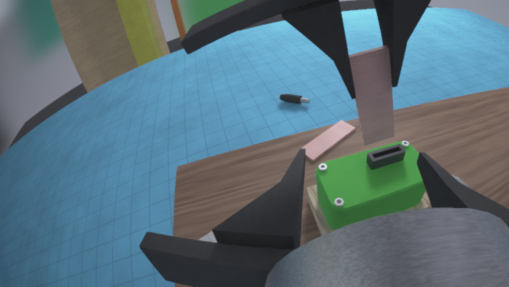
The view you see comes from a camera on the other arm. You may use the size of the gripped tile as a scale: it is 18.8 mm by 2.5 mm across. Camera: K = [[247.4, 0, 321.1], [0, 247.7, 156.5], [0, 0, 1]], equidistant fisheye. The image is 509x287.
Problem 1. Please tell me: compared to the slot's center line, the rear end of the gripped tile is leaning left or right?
Left
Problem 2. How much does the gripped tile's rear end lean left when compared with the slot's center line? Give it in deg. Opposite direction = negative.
9
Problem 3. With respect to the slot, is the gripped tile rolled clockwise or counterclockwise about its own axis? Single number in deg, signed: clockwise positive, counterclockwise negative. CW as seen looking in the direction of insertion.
9
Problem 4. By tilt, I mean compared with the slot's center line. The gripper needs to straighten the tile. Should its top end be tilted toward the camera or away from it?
away
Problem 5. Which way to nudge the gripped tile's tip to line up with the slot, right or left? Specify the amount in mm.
Right, 6.2 mm
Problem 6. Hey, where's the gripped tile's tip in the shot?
(379, 139)
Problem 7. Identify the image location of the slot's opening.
(387, 152)
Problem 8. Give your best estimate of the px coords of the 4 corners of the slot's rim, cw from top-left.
(371, 154), (398, 146), (401, 150), (374, 158)
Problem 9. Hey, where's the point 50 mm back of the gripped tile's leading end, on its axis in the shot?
(370, 70)
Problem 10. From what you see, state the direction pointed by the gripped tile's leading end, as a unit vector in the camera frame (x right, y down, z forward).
[0.25, 0.58, 0.78]
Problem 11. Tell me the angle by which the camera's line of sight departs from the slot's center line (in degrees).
46 deg
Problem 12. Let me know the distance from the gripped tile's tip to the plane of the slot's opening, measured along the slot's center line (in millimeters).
9.6 mm
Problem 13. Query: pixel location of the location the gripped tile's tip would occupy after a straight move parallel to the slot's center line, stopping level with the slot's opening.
(377, 151)
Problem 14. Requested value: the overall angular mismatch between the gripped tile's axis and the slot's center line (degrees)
14 deg
